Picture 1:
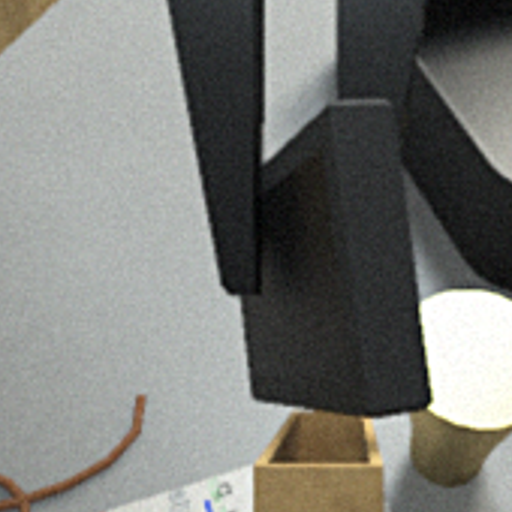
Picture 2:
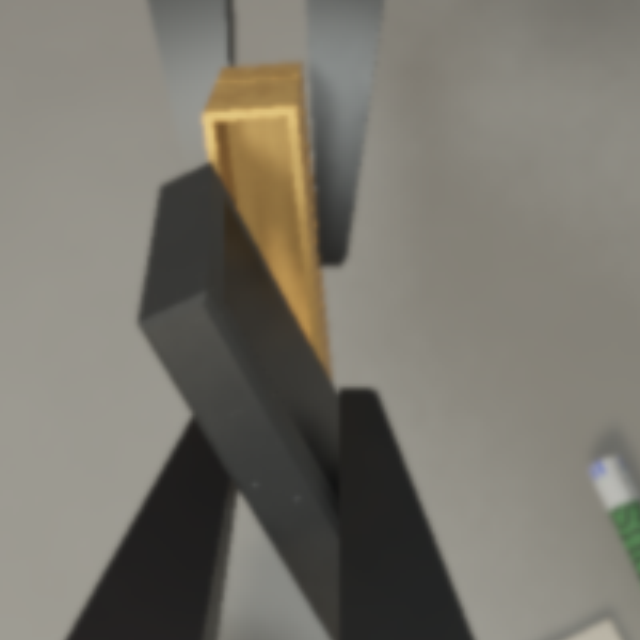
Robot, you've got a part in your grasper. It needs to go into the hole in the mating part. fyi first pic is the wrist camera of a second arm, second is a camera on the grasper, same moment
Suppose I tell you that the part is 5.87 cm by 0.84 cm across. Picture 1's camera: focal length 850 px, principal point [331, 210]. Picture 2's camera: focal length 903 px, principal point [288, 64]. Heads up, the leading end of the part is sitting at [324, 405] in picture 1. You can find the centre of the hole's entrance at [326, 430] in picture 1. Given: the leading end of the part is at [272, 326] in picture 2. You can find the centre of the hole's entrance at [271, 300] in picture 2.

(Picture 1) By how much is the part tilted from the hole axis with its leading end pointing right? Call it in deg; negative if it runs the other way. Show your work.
Leading end at [324, 405]
30 mm back along its center line: [299, 206]
If it were straight, that would be at [323, 205]
The difference has a component of 23.9 px left
At about 6.53 px/mm, that's 23.9 / 6.53 = 3.7 mm
Its tail end leans asin(3.7 / 30) = 7° that way, so its leading end points right
So: +7
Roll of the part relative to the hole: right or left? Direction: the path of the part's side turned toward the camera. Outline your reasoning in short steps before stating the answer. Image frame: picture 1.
Across its leading end, its midline runs from [303, 408] to [345, 401]
Matched to the hole, that would run from [302, 408] to [347, 402]
So it's rolled about 20° right
So: Right
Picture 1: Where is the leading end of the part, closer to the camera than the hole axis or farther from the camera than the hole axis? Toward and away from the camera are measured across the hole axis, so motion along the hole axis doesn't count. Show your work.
Picture 1: leading end at [324, 405], hole at [326, 430]
Picture 2: leading end at [272, 326], hole at [271, 300]
Let g be the gap along the axis, d the offset away from picture 1's camera, and s the offset to the right in picture 1
s ≈ -0.1 mm
In picture 1 it looks 3.7 mm out along the axis: 0.99 g + 0.11 d = 3.7
In picture 2 it looks 3.9 mm out along the axis: 0.53 g + 0.82 d + 0.21 s = 3.9
Solving: g = 3.5 mm, d = 2.5 mm
So: Farther
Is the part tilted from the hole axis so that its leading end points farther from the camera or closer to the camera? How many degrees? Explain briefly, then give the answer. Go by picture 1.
If it were straight, the part would be seen about 85° from end-on
It's seen about 85° from end-on
Its tail end leans 85 - 85 = 0°
So: 0 degrees
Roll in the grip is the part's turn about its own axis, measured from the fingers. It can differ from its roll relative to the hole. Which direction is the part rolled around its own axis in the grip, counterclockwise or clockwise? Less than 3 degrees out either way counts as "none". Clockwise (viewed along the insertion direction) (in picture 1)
Counterclockwise
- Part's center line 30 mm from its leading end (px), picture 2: [285, 461]
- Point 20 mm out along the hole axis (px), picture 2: [260, 379]
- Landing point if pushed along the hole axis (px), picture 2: [274, 314]
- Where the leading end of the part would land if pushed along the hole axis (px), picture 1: [325, 428]
